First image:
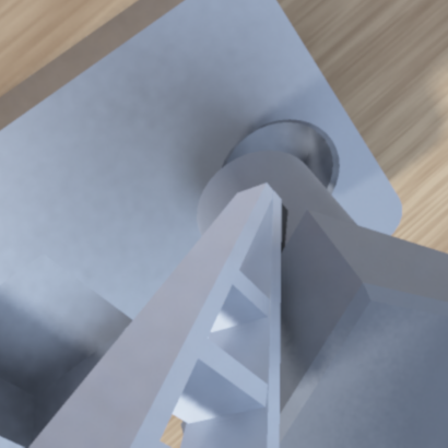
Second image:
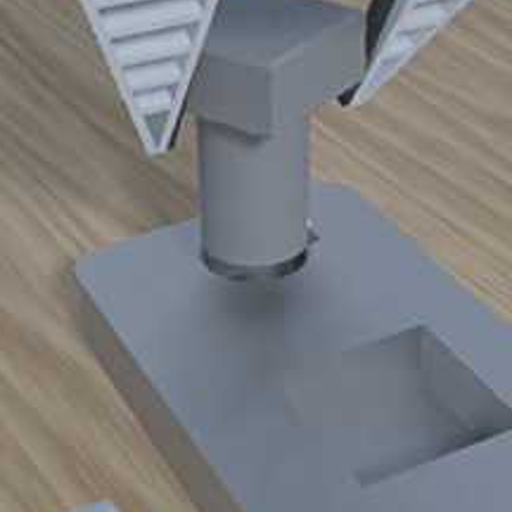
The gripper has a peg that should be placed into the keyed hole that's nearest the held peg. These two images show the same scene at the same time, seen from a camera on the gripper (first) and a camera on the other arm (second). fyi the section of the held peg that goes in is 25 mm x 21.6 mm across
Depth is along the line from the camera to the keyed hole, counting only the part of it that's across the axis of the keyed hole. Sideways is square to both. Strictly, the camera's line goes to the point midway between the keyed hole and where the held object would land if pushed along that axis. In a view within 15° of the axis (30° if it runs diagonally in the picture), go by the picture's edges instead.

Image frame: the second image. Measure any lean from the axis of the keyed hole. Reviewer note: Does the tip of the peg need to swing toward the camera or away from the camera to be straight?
The tip needs to swing 3° away from the camera.
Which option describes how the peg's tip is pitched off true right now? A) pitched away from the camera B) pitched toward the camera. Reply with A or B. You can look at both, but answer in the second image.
B
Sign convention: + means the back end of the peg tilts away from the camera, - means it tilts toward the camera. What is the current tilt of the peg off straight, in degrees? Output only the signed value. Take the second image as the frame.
+3
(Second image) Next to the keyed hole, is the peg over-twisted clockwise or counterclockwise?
counterclockwise
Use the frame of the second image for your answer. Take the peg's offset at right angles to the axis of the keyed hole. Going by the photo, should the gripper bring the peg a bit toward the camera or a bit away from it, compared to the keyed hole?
A bit away from the camera, 6.4 mm.
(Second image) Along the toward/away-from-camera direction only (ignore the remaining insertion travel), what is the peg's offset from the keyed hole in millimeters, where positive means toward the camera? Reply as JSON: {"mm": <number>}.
{"mm": 6.4}
